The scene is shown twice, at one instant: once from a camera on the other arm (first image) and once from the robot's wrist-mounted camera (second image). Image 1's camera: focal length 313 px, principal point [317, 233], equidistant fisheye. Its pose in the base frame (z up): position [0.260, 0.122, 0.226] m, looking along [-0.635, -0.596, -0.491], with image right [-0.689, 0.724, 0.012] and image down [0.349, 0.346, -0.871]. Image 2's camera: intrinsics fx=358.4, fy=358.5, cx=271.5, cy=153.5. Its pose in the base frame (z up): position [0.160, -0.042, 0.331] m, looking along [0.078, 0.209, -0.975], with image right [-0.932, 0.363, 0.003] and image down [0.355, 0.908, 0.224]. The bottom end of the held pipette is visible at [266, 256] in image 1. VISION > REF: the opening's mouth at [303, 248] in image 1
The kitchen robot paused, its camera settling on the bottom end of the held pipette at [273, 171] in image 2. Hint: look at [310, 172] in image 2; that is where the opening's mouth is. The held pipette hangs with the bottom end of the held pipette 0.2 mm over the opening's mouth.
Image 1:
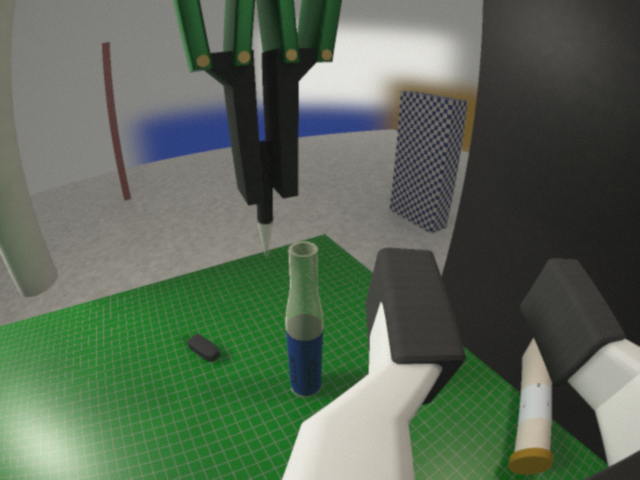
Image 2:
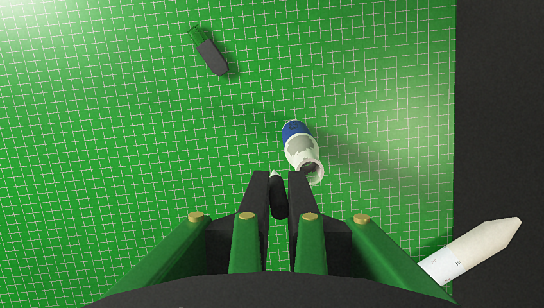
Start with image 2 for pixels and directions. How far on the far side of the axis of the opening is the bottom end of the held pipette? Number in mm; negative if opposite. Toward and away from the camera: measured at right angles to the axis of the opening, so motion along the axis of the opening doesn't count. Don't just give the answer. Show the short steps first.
Image 2: leading end at [273, 171], opening at [310, 172]
Image 1: leading end at [266, 256], opening at [303, 248]
Let g be the gap along the axis, d the offset away from image 2's camera, and s the offset to the right in image 2
s ≈ -20.0 mm
In image 2 it looks -7.9 mm out along the axis: 0.29 g + 0.94 d + 0.16 s = -7.9
In image 1 it looks -3.7 mm out along the axis: 0.85 g - 0.44 d + 0.3 s = -3.7
Solving: g = 0.1 mm, d = -5.0 mm
So: -5.0
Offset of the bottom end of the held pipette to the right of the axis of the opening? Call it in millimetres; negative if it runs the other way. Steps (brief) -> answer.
Leading end at [273, 171], opening at [310, 172]
Gap along the axis ≈ 0.2 mm
Pushed straight in, it lands at [273, 171]
Its miss has a component of 35.2 px left
Scale that way ≈ 1.76 px/mm
Offset = 35.2 / 1.76 = 20.0 mm
So: -20.0
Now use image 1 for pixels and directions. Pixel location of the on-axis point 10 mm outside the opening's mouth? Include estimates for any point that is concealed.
[303, 232]
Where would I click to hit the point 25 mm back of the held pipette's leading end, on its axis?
[265, 213]
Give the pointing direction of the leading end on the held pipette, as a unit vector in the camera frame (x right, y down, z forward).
[-0.04, 0.88, 0.48]
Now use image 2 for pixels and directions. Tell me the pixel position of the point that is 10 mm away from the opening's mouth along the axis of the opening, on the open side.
[312, 177]
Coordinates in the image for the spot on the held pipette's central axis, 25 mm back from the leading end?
[276, 184]
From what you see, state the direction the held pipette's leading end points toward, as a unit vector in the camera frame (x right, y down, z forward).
[-0.04, -0.23, 0.97]
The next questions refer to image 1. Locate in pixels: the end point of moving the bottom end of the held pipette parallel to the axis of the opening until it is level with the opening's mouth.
[266, 256]
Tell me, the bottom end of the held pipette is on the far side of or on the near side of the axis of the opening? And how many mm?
6.0 mm to the near side
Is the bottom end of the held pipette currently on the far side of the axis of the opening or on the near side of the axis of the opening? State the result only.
Near side
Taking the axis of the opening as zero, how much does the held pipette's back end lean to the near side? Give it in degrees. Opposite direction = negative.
-1
